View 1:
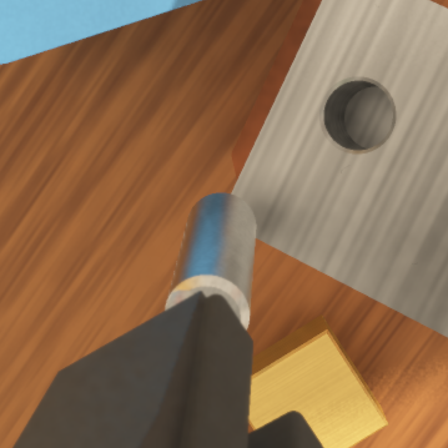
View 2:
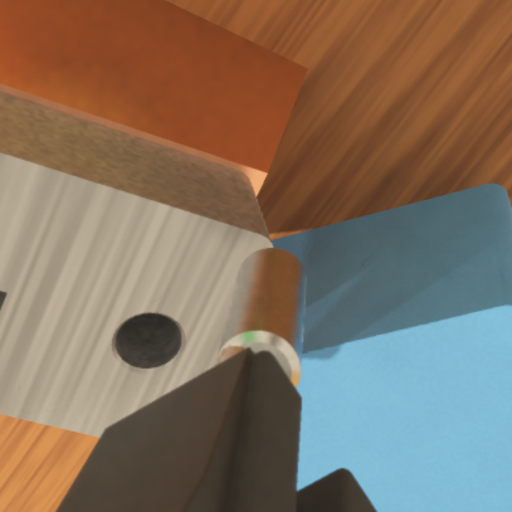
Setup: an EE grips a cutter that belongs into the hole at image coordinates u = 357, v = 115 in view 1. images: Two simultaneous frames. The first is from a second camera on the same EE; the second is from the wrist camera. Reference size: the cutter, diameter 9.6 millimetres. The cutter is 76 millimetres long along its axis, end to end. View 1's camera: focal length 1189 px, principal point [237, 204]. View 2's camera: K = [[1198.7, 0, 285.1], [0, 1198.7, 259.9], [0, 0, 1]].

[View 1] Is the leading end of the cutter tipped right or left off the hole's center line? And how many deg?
left, 12°
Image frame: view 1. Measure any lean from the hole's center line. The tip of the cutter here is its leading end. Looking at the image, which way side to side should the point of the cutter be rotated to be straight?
Right
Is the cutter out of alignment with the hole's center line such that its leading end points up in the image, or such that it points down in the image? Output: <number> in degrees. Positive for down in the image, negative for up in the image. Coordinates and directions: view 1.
-14
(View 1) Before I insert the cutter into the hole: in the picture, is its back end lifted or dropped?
Dropped
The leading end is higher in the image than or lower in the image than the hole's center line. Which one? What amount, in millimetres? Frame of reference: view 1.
lower, 15.1 mm
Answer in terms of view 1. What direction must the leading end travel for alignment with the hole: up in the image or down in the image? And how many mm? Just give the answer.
up, 15.1 mm
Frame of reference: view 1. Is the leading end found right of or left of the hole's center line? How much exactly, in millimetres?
left, 17.3 mm
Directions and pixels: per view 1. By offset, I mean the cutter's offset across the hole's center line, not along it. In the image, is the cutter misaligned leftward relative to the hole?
Yes
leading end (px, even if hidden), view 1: [221, 223]
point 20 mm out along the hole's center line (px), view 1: [333, 111]
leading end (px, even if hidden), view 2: [272, 279]
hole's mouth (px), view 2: [148, 343]
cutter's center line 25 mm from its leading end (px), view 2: [261, 344]
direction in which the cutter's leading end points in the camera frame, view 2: [0.04, -0.29, 0.96]
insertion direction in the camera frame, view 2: [-0.18, -0.51, 0.84]
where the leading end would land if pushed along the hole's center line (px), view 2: [260, 243]
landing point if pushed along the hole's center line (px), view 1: [239, 219]
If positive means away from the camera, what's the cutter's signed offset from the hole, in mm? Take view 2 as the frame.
-12.7 mm
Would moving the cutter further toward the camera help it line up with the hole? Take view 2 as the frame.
No
